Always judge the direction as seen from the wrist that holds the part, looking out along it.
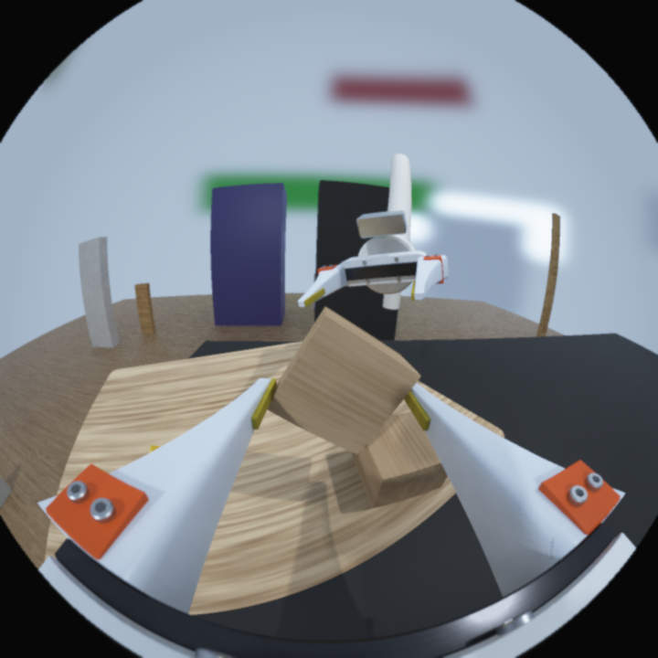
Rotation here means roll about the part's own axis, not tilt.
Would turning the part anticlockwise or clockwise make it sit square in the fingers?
anticlockwise
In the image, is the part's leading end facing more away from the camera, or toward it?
away
